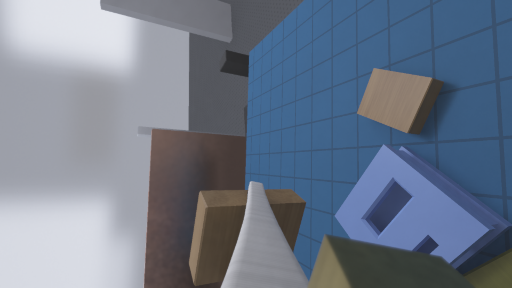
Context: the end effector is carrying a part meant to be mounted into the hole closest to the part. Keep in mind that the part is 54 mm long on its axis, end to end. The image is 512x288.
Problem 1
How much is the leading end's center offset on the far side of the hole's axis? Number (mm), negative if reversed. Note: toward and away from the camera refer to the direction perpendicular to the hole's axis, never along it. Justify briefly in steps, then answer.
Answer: Leading end at [291, 228], hole at [384, 209]
Gap along the axis ≈ 88.0 mm
Pushed straight in, it lands at [391, 217]
Its miss has a component of 4.5 px to the near side
Scale that way ≈ 1.2 px/mm
Offset = 4.5 / 1.2 = 3.8 mm
So: -3.8
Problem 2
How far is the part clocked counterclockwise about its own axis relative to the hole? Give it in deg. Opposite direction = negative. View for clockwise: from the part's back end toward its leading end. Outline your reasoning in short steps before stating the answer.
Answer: Across its leading end, its midline runs from [283, 257] to [299, 196]
Matched to the hole, that would run from [278, 249] to [305, 203]
So it's rolled about 18° counterclockwise
So: 18
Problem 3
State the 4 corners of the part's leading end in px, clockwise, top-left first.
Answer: [292, 190], [306, 202], [289, 266], [277, 250]
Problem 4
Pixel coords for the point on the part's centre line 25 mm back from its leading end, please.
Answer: [251, 232]
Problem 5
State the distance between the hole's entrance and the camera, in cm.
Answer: 21.5 cm
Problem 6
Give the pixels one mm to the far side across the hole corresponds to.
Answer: 1.2
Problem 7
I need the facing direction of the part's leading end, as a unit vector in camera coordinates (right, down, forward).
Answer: [0.90, 0.06, 0.44]
